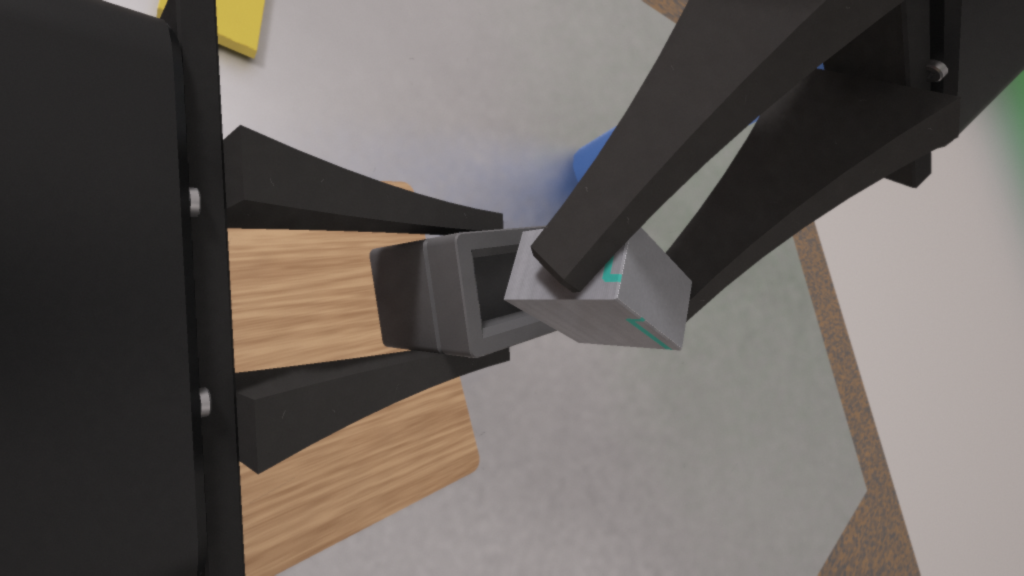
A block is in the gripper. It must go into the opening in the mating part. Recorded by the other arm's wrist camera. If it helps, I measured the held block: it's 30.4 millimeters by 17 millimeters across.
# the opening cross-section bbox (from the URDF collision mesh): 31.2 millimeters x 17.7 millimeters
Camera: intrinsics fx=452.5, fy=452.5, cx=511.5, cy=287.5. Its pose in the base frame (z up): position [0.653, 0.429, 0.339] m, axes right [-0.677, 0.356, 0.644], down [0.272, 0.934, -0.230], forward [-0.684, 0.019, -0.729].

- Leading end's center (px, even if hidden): (551, 291)
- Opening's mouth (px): (526, 284)
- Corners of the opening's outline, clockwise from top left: (478, 257), (558, 246), (565, 306), (487, 328)
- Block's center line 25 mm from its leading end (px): (644, 289)
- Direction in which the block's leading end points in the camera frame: [-0.73, 0.02, 0.69]
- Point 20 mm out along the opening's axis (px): (587, 281)
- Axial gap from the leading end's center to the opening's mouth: 10.7 mm
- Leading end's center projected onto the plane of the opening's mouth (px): (520, 291)

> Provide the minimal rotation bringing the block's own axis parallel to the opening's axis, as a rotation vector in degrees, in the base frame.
[1, 2, 0]

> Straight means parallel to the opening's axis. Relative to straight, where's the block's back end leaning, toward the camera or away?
It's leaning away from the camera.

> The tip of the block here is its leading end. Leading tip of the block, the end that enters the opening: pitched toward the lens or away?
Toward the lens

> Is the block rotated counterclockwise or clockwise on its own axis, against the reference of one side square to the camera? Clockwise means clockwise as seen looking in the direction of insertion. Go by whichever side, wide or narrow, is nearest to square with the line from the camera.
Clockwise

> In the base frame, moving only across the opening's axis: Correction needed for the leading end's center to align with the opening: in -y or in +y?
-y

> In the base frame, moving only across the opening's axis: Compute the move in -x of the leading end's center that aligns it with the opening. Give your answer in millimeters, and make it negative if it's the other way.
2.8

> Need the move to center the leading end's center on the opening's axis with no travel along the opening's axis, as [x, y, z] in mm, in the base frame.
[-2.8, -1.4, 0.3]

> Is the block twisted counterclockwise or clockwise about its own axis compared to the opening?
Clockwise

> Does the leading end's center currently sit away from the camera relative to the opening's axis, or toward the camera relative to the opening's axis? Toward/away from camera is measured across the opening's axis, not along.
Toward

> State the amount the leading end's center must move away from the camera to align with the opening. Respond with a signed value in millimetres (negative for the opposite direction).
2.4

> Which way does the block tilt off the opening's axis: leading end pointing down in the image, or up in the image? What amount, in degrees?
Up, 1 degree
